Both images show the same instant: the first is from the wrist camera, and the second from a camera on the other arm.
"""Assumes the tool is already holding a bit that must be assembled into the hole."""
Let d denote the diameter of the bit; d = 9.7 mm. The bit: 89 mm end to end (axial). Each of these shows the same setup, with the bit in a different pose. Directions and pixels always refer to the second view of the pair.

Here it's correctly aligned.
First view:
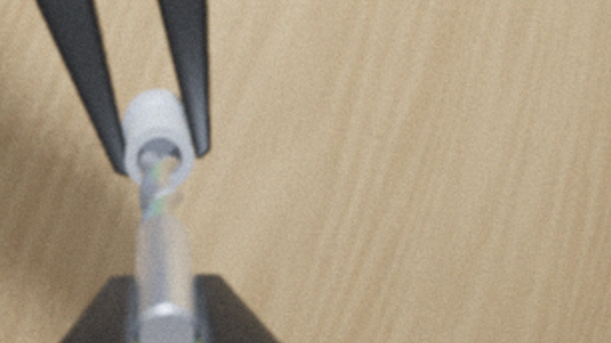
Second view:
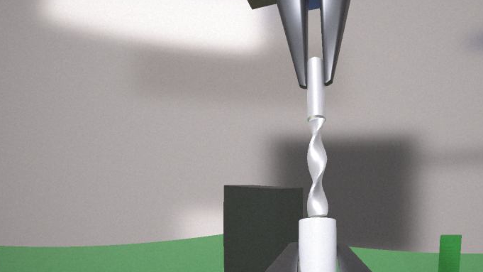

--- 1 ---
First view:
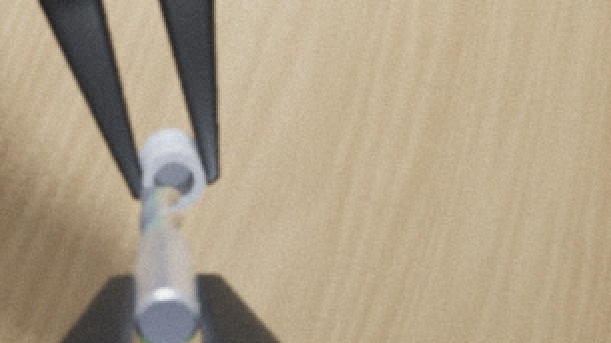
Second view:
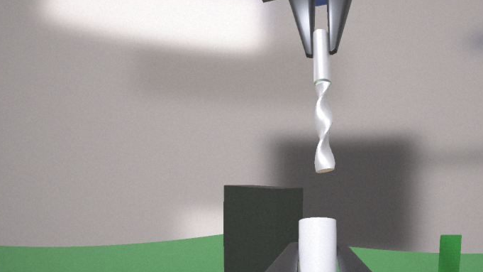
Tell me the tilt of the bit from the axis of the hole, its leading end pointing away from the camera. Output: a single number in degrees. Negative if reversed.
0
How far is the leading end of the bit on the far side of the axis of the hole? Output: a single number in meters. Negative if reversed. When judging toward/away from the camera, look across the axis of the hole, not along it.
-0.0018

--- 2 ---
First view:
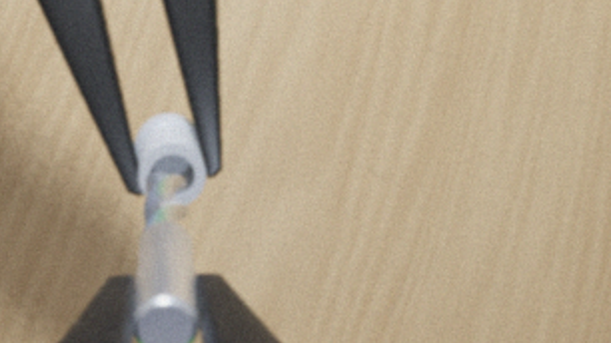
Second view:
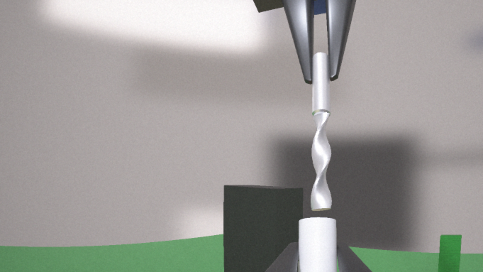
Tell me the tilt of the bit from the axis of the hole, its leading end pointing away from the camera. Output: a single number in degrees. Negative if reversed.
0
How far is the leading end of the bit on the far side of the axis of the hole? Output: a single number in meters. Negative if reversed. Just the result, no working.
-0.0003

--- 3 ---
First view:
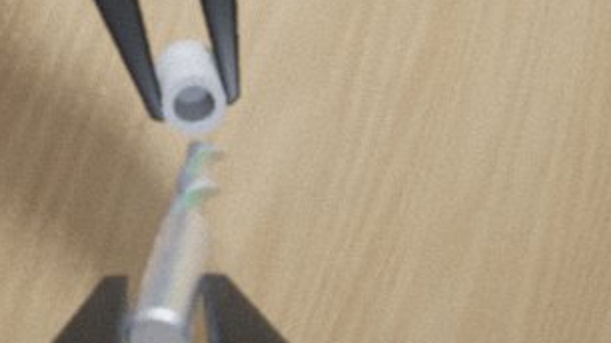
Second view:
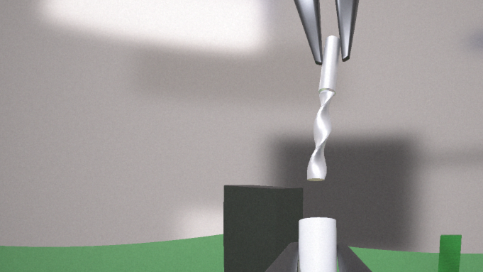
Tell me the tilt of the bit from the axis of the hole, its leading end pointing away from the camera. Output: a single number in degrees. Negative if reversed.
3
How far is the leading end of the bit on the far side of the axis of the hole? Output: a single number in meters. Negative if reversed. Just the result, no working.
0.0054

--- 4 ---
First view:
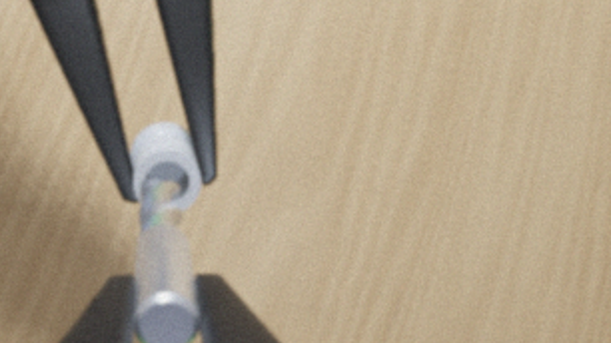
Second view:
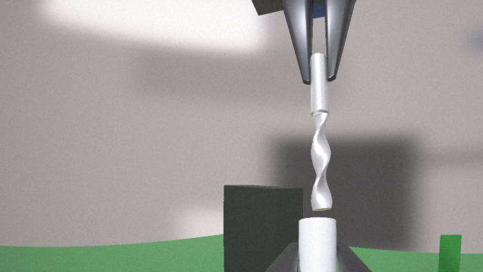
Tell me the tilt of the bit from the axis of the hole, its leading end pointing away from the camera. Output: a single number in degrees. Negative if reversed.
0
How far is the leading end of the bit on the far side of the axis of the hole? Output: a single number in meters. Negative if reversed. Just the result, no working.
-0.0001

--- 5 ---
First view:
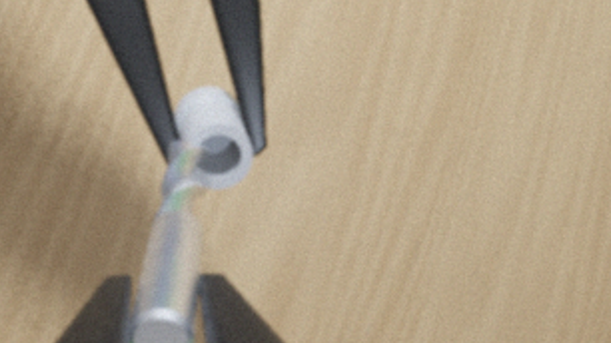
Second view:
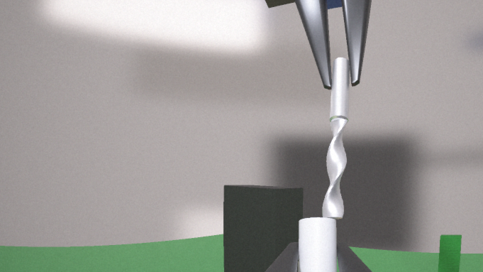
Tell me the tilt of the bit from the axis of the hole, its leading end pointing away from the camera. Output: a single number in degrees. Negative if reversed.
-1
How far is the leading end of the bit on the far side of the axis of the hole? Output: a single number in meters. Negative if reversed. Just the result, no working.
-0.0034
